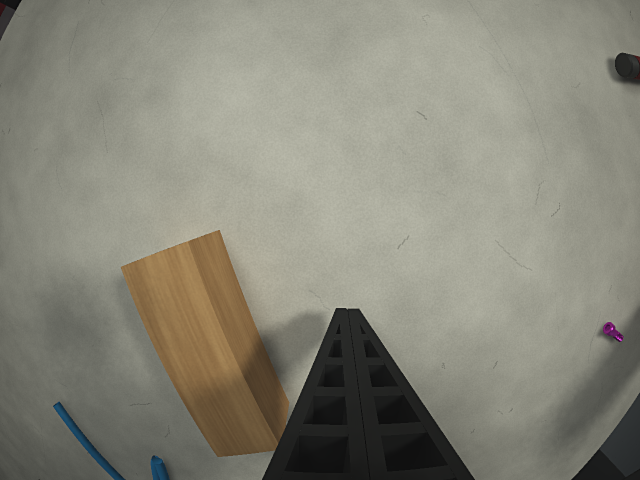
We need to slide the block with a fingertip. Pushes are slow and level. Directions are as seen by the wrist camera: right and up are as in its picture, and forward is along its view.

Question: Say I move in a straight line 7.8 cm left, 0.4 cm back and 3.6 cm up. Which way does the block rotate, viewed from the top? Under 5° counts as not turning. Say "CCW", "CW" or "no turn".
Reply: CCW

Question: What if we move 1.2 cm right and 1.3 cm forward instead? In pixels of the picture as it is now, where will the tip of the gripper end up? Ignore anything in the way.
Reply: [372, 313]
